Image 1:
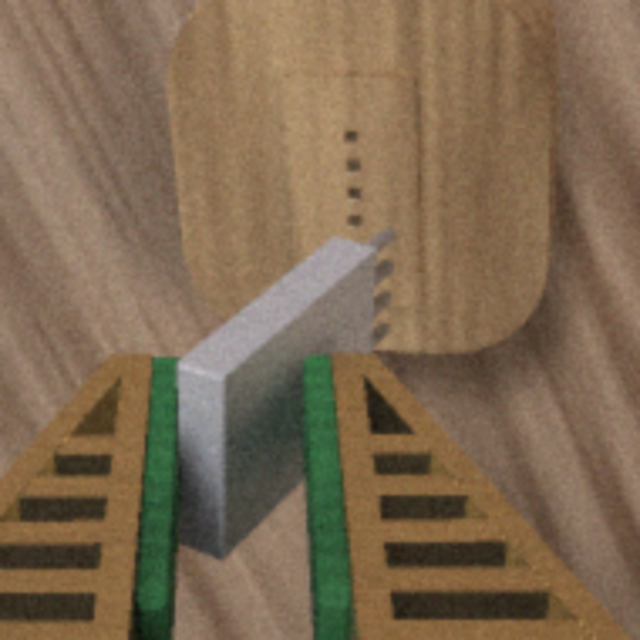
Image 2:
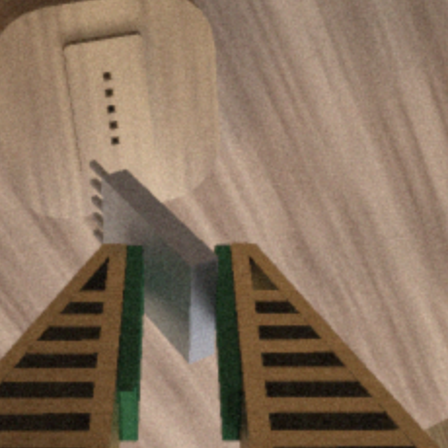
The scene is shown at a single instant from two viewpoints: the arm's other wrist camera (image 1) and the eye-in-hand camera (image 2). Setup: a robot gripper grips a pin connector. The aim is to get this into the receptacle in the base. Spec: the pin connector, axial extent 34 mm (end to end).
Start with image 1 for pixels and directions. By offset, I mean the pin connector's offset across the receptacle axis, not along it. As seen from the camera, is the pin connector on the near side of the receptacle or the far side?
near

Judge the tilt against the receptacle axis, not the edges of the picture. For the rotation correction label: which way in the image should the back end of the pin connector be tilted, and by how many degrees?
Right, 18.8°

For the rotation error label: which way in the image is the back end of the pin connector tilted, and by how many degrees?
Left, 18.8°

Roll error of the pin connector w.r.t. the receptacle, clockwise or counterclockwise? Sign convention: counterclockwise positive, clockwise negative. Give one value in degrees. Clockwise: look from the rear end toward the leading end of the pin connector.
-4.2

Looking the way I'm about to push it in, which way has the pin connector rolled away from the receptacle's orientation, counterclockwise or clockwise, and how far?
Clockwise, 4.2°.
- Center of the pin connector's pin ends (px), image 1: [386, 296]
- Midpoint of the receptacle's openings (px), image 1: [353, 194]
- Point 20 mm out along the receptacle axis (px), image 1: [322, 282]
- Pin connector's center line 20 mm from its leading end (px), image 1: [284, 388]
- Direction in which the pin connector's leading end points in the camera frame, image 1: [0.53, -0.40, 0.75]
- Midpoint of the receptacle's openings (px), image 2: [111, 109]
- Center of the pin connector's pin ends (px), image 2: [94, 198]
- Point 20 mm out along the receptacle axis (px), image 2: [130, 161]
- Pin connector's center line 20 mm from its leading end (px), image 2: [154, 261]
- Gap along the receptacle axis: 26.0 mm
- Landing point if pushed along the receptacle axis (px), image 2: [73, 126]
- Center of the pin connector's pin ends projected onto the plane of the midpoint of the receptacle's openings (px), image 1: [420, 179]

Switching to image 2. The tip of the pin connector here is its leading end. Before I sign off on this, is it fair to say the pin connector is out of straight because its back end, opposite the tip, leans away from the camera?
Yes

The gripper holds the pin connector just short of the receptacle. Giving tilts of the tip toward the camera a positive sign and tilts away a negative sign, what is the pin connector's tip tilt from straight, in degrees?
+6.3°

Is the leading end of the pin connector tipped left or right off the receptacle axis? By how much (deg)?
17.9 deg left

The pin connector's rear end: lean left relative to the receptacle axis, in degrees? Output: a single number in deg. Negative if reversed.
-17.9
